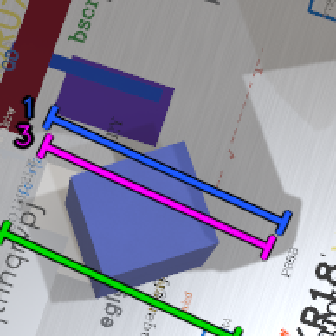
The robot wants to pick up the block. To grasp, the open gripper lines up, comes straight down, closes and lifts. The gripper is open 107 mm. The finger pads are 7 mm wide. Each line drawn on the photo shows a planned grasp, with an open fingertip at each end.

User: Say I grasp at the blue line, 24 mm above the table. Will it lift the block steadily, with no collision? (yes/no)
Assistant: no
